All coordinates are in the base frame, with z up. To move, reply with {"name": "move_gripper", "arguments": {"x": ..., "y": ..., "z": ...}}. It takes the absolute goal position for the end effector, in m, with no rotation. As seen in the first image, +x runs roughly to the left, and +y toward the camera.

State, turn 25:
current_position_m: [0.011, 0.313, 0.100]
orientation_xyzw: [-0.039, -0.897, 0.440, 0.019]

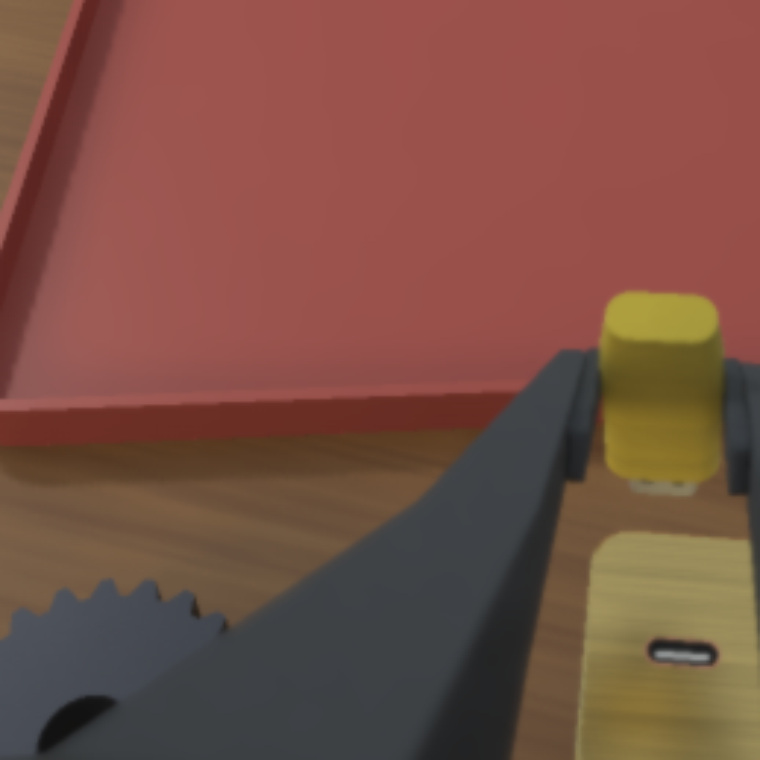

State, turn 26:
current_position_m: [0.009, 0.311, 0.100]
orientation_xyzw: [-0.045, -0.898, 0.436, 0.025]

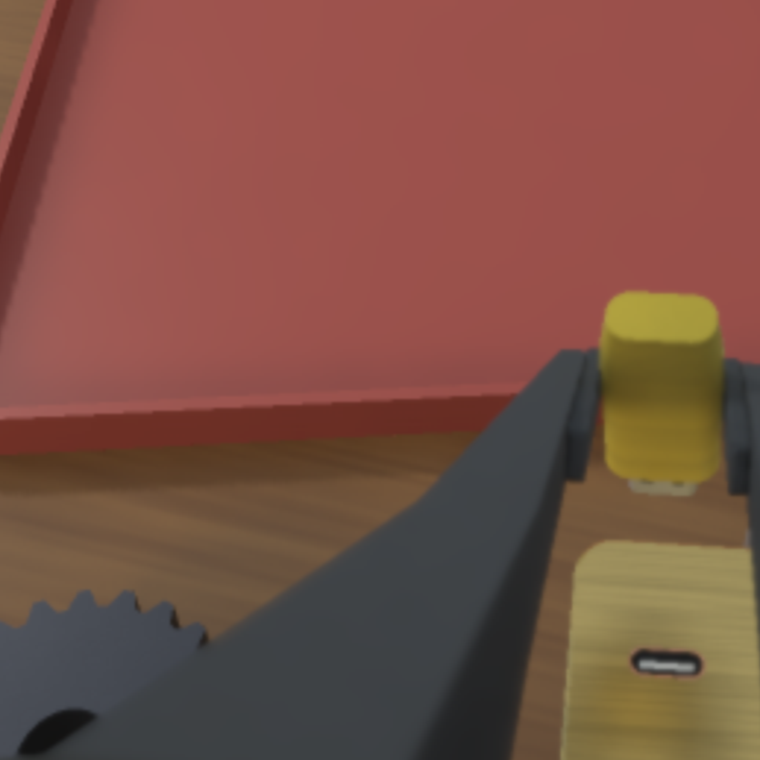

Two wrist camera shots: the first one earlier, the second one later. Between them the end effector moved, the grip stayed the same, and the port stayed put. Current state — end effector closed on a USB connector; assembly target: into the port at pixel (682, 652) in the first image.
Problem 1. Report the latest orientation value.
[-0.045, -0.898, 0.436, 0.025]
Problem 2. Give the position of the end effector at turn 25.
[0.011, 0.313, 0.100]
